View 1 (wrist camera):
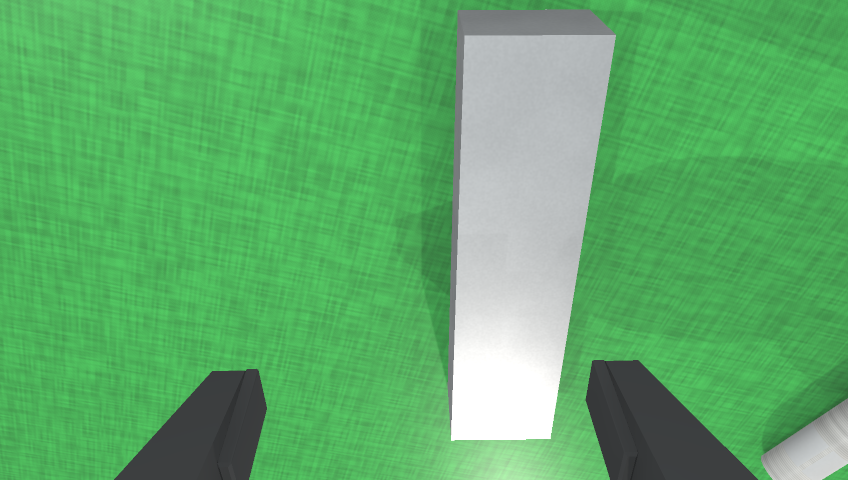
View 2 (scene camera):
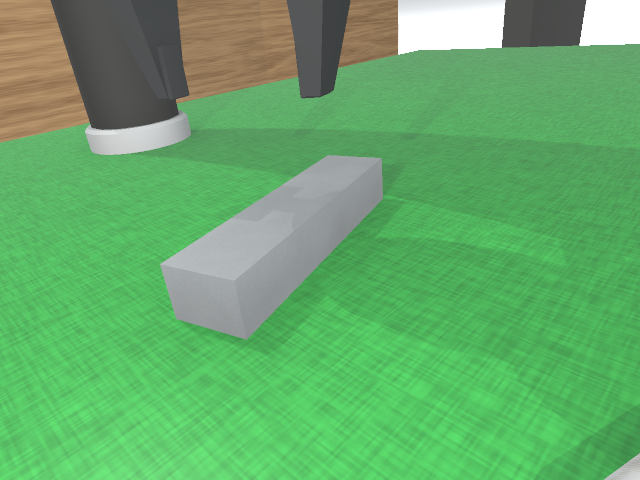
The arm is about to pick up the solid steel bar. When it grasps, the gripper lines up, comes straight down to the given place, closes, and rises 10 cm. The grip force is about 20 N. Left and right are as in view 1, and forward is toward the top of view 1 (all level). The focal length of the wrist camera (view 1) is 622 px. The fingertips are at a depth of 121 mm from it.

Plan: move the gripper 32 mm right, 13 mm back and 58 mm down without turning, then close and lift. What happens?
It's held firmly, and lifts cleanly.

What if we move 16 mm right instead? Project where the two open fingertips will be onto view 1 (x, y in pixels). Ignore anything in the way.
[345, 386] and [669, 378]

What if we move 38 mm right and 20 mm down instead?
[454, 318] and [738, 311]

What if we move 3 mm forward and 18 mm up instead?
[239, 454] and [615, 444]

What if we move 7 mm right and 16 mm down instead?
[311, 331] and [602, 323]

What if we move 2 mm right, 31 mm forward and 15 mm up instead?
[228, 311] and [657, 300]

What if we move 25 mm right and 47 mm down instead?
[398, 251] and [642, 245]
